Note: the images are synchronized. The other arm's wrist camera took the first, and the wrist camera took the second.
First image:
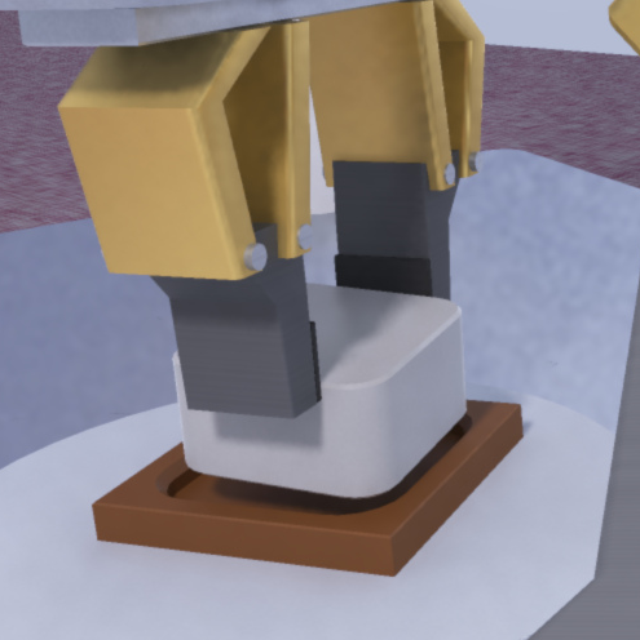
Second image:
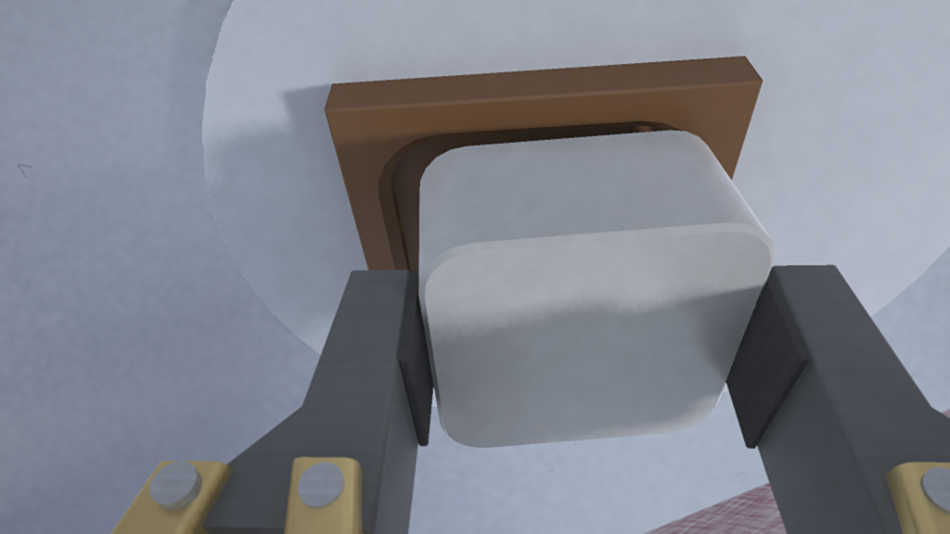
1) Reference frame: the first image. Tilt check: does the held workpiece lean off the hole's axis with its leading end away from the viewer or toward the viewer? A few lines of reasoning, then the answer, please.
Leading end at (331,435)
20 mm back along its center line: (323,346)
If it were straight, that would be at (321,344)
The difference has a component of 2.3 px toward the viewer
At about 1.61 px/mm, that's 2.3 / 1.61 = 1.4 mm
Its back end leans asin(1.4 / 20) = 4° that way, so its leading end points away from the viewer
=> Away
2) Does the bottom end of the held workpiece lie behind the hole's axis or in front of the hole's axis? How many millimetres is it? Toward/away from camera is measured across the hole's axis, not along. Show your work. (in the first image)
The first image: leading end at (331,435), hole at (319,449)
The second image: leading end at (560,252), hole at (537,253)
Let g be the gap along the axis, d the offset away from the first image's camera, and s the offset to the right in the first image
s ≈ 2.6 mm
In the first image it looks 2.6 mm out along the axis: 0.92 g + 0.39 d = 2.6
In the second image it looks 3.9 mm across the axis (right is positive): -0.91 d - 0.42 s = 3.9
Solving: g = 5.2 mm, d = -5.5 mm
=> 5.5 mm in front
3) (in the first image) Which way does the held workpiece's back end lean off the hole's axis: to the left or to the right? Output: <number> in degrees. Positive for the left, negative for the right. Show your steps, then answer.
Leading end at (331,435)
20 mm back along its center line: (323,346)
If it were straight, that would be at (321,344)
The difference has a component of 2.1 px to the right
At about 5.07 px/mm, that's 2.1 / 5.07 = 0.4 mm
Its back end leans asin(0.4 / 20) = 1° that way, so its leading end points to the left
=> -1
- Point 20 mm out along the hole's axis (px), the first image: (309,360)
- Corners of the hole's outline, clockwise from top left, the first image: (145,490), (276,396), (478,413), (372,515)
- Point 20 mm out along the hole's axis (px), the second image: (548,338)
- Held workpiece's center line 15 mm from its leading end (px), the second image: (576,314)
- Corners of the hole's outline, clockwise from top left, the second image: (380,148), (703,128), (652,330), (420,342)
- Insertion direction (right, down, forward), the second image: [-0.01, -0.72, 0.70]
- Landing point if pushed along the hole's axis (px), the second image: (556,232)
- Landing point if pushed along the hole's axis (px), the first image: (333,458)
